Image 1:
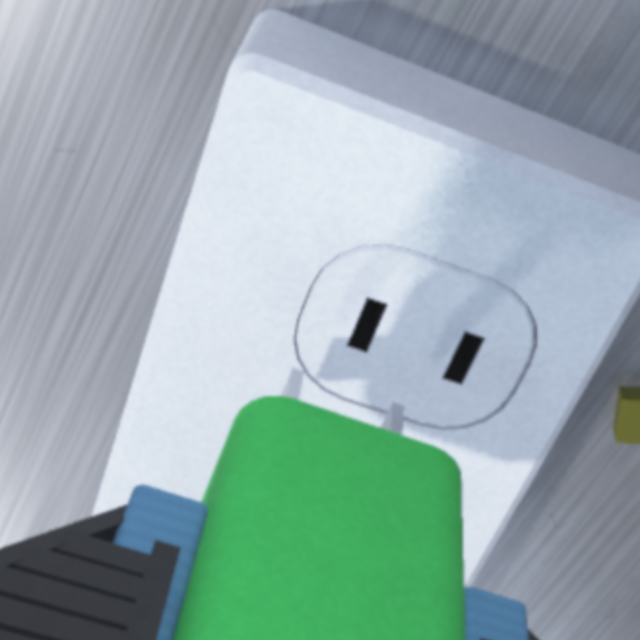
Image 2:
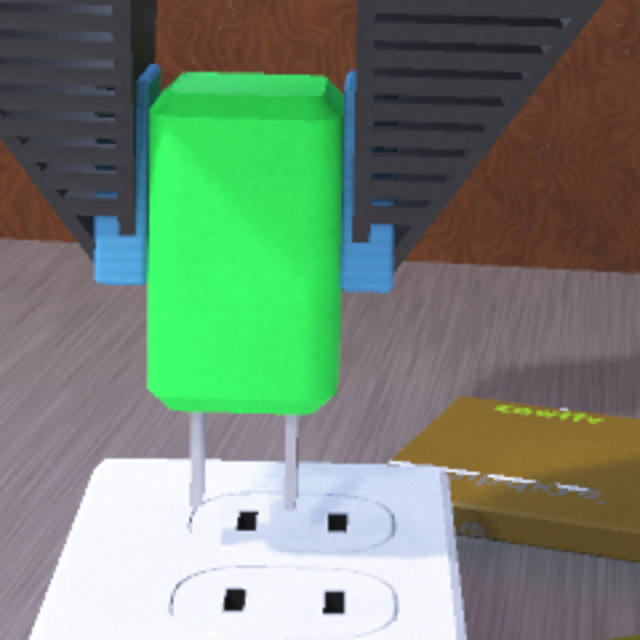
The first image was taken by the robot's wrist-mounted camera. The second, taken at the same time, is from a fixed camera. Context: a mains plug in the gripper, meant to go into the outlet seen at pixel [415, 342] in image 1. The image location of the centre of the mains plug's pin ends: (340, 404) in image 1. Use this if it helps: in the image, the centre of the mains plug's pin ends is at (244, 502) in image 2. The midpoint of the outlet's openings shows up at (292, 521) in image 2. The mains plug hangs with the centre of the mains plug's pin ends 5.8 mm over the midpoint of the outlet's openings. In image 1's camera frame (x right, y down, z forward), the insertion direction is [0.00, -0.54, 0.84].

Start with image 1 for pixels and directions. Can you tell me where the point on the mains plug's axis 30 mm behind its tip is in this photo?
(315, 581)
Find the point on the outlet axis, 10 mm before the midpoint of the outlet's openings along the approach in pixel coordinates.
(413, 387)
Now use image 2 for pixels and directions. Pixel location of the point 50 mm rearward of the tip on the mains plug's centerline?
(249, 141)
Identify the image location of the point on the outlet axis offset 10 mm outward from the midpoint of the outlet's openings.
(293, 453)
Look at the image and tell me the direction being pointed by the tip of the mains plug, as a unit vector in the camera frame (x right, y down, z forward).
[-0.03, 0.98, 0.19]
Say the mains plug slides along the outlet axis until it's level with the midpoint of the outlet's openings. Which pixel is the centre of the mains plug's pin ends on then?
(243, 542)
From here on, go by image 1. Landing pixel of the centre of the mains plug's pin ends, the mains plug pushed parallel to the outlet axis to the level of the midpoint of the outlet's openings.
(343, 378)
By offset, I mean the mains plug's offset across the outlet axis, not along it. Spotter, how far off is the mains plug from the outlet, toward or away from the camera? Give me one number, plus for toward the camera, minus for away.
-6.3 mm
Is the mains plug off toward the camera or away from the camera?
away from the camera
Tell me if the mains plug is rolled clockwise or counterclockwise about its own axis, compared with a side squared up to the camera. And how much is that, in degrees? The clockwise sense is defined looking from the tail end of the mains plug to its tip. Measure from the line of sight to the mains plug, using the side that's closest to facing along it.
Clockwise, 14°
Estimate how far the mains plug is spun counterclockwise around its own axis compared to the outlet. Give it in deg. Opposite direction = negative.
-1
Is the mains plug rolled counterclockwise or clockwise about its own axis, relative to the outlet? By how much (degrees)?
Clockwise, 1°
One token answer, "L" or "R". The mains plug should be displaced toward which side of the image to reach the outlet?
R
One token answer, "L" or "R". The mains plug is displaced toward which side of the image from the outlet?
L
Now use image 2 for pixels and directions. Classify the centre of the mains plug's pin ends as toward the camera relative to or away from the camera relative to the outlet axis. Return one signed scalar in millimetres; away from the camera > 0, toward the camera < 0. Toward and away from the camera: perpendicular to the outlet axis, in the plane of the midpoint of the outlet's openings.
-8.1
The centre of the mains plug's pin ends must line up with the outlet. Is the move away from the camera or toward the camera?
Away
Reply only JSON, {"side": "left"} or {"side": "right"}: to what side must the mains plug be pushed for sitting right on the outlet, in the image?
{"side": "right"}
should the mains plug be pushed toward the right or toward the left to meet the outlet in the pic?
toward the right
